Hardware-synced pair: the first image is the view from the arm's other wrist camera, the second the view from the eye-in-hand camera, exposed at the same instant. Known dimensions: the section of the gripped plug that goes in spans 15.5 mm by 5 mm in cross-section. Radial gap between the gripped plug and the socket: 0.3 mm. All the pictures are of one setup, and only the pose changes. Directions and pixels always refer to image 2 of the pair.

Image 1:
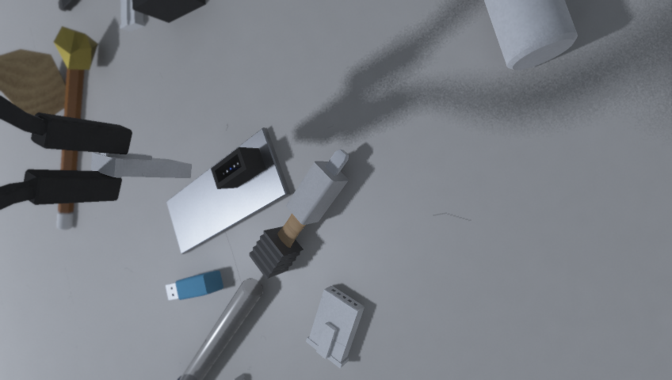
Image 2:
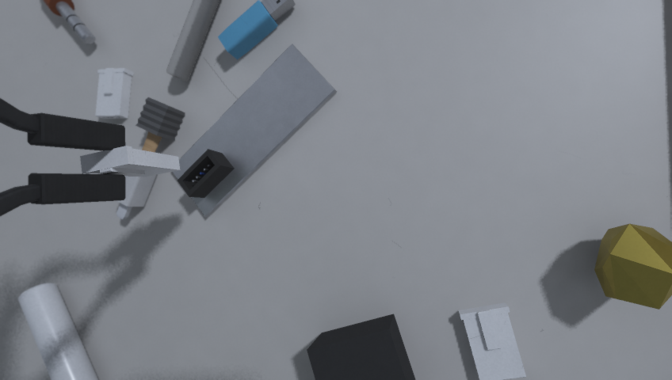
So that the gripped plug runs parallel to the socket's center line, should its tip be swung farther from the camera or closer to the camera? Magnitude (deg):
3° closer

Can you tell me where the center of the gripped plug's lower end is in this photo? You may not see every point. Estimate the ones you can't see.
(161, 167)

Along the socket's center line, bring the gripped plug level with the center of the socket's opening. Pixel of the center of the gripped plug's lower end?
(198, 173)

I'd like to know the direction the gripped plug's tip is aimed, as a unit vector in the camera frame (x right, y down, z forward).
[0.21, 0.02, 0.98]

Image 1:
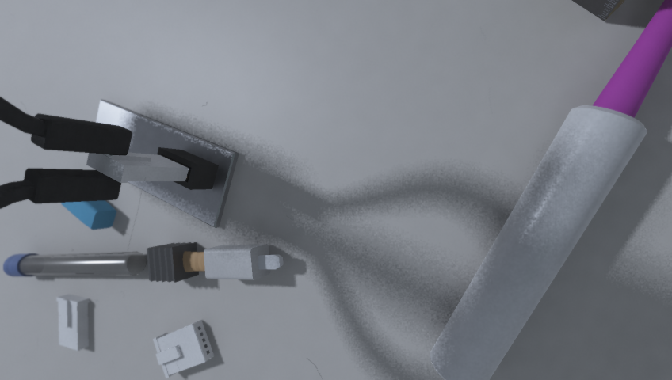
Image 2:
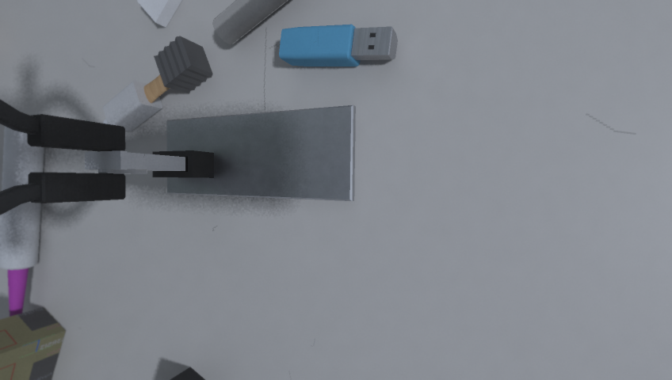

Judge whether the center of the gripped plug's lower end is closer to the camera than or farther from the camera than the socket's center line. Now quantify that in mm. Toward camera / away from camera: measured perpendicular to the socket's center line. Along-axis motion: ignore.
0.0 mm

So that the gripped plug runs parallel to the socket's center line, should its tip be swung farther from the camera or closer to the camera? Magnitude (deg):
0°

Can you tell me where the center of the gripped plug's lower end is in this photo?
(170, 164)

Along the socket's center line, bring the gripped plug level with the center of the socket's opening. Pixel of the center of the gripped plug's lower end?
(171, 164)

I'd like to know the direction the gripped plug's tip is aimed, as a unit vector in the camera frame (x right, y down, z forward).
[0.40, -0.02, 0.92]
